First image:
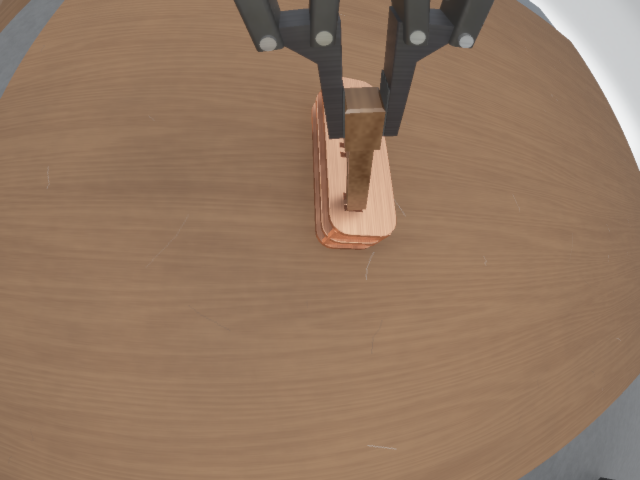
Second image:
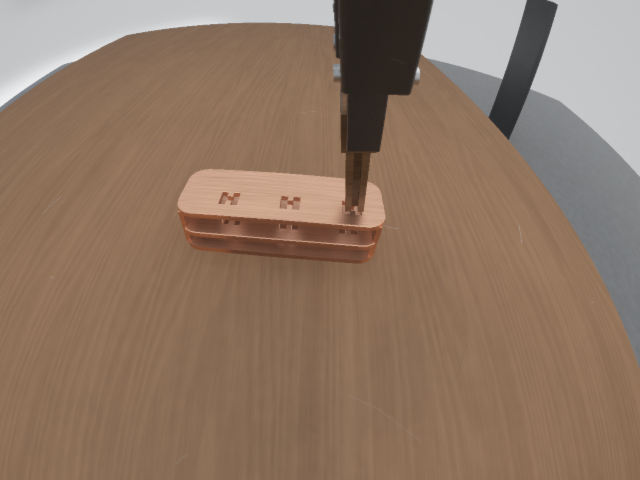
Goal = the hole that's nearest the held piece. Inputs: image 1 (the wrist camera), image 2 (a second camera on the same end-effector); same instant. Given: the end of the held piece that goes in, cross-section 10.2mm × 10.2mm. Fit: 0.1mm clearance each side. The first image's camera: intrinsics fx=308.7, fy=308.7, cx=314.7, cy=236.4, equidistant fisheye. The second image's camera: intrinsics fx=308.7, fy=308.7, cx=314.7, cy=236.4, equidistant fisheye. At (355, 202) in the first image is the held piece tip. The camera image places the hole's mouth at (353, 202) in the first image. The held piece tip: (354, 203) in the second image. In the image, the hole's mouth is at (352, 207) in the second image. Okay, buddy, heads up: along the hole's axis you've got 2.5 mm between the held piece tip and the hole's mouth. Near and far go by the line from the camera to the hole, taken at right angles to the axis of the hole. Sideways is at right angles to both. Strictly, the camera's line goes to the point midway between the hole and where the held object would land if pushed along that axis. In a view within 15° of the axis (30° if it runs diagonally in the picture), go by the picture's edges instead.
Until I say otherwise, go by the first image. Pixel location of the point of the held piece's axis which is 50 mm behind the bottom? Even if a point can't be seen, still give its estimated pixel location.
(360, 141)

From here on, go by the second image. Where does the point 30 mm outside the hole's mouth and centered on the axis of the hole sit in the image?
(361, 163)

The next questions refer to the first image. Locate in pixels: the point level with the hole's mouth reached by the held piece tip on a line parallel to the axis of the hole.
(354, 203)

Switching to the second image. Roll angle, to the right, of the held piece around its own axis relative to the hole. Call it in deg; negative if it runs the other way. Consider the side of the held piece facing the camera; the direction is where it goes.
0

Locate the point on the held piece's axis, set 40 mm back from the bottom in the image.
(357, 158)

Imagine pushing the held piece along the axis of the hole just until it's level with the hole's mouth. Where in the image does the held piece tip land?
(353, 207)

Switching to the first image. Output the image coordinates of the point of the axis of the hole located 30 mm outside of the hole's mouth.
(375, 178)

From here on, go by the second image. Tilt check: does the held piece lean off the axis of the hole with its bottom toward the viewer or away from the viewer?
away

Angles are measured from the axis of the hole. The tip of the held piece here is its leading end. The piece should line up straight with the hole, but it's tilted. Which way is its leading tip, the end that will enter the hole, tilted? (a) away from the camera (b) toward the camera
a

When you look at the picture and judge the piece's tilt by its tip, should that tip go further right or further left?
The tip should go further left.

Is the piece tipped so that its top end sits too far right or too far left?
left

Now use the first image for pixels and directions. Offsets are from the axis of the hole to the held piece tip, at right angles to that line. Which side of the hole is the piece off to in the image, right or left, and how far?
Right, 1.0 mm

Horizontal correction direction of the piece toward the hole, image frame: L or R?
L
